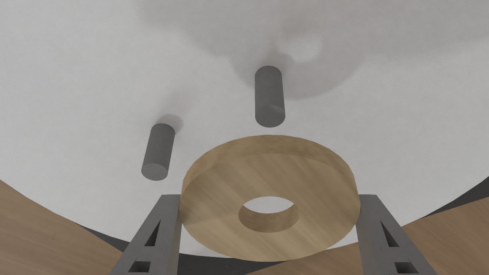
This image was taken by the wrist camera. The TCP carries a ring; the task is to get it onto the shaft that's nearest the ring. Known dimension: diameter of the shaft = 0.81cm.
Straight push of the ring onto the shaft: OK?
Yes. It's lined up and straight, so push it straight on.

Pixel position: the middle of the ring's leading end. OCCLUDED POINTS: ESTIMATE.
(268, 195)

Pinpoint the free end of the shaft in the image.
(270, 116)

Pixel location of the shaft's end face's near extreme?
(269, 104)

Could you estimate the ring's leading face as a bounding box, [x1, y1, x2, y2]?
[181, 133, 355, 242]

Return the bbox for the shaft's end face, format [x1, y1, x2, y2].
[255, 104, 285, 127]

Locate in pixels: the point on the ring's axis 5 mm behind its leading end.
(268, 214)

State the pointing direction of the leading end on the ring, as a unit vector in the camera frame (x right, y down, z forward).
[0.01, -0.70, 0.72]

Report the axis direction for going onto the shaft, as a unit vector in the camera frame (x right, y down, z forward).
[0.01, -0.70, 0.72]

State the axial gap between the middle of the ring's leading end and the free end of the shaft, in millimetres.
26.7

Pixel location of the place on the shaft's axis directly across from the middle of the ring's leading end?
(274, 195)

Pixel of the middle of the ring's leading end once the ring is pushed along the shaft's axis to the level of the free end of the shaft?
(265, 116)
